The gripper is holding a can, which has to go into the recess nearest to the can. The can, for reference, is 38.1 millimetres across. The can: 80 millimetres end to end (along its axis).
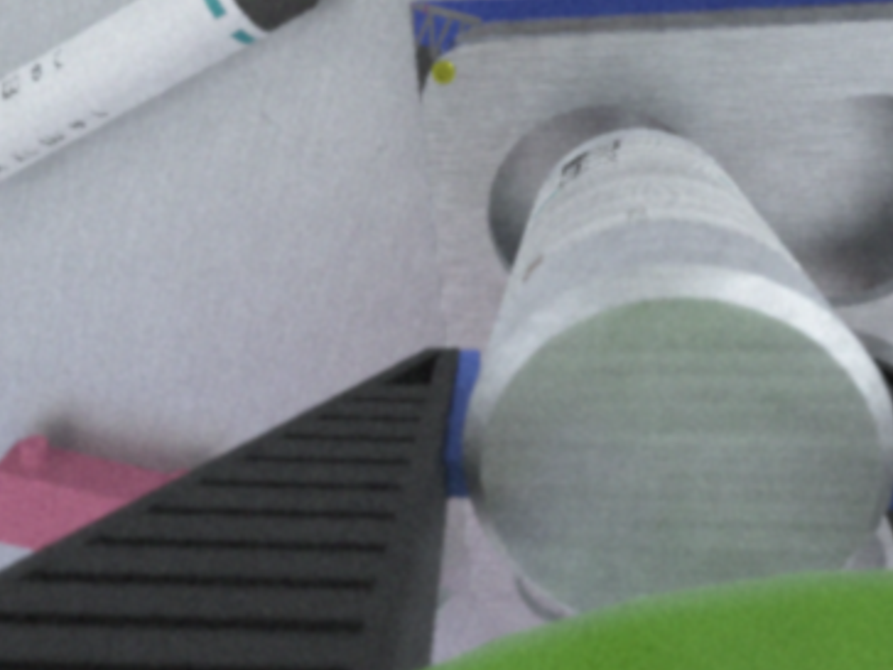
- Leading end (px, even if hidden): [634, 231]
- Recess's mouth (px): [598, 217]
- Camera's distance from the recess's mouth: 16.1 cm
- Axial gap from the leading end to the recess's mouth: 18.9 mm
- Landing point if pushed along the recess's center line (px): [624, 195]
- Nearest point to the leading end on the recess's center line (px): [604, 254]

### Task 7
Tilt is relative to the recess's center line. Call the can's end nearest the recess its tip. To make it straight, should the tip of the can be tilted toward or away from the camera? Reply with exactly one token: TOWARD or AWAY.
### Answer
TOWARD

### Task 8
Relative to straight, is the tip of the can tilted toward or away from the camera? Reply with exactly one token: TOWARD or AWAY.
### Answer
AWAY

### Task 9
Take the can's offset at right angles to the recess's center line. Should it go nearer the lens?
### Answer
No

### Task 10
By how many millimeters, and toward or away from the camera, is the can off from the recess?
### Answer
3.4 mm toward the camera.

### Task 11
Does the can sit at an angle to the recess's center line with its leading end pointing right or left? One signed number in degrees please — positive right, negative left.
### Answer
2
